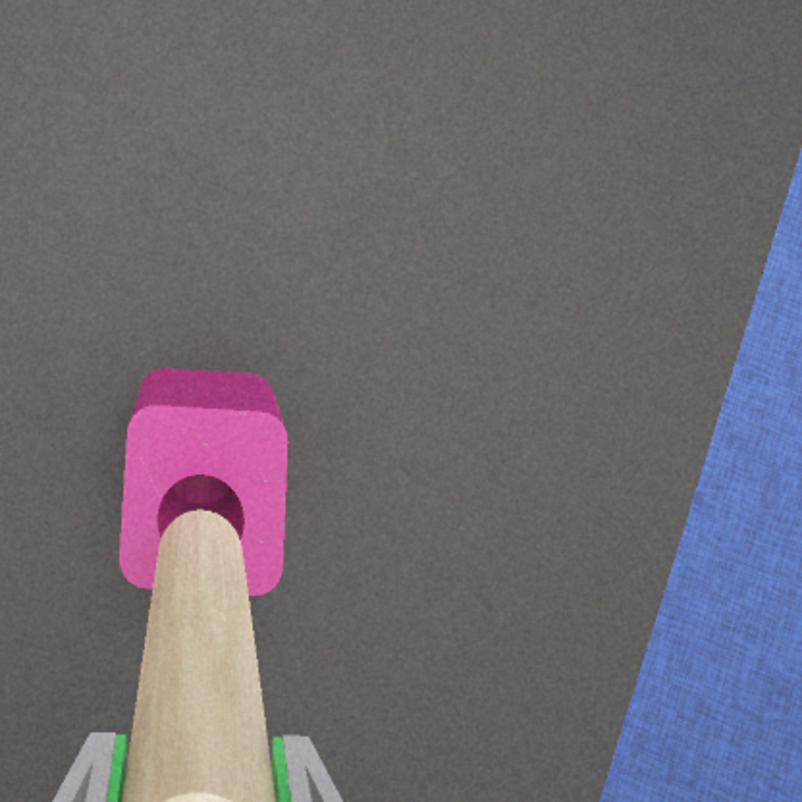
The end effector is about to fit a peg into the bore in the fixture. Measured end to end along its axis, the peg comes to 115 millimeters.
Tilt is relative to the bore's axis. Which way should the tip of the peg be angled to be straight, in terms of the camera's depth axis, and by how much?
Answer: Toward the camera, 5.3°
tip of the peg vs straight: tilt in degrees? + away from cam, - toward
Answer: +5.3°
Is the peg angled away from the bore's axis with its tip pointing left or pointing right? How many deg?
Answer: 0.0°
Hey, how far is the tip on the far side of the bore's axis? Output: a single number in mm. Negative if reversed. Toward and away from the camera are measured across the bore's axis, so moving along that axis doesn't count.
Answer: 0
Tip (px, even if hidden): (200, 553)
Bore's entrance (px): (200, 520)
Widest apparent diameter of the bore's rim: 92 px
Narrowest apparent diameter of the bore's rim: 87 px
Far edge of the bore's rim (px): (200, 566)
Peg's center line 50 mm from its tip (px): (199, 646)
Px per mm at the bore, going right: 3.1
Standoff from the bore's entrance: 20 mm
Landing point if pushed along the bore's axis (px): (200, 521)
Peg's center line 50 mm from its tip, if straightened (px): (199, 669)
